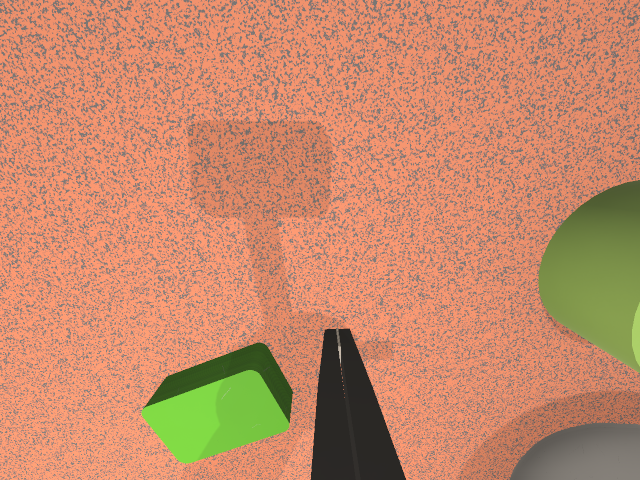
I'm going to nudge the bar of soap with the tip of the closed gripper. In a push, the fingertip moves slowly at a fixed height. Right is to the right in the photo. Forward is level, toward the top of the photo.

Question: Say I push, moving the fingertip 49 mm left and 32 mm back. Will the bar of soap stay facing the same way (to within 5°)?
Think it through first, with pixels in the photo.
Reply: The push goes from (337, 335) to (260, 379).
In the photo, it goes mostly left.
The center of mass is at (223, 402).
The push's line passes through the center of mass.
Pushing left, through the center of mass, slides it with almost no turn.
Answer: Yes.

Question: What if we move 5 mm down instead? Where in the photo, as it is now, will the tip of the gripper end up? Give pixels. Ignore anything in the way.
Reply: (336, 330)

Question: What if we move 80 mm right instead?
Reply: (466, 334)
